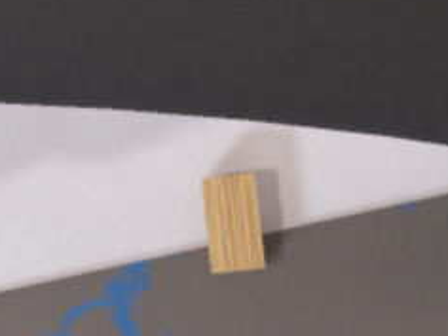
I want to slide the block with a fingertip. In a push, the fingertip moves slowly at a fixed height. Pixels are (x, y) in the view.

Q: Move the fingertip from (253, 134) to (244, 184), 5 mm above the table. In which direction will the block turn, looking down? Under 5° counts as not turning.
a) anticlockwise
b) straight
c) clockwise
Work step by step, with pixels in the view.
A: In the view, it goes mostly down.
The center of mass is at (232, 223).
The push's line passes through the center of mass.
Pushing down, through the center of mass, slides it with almost no turn.
Answer: b
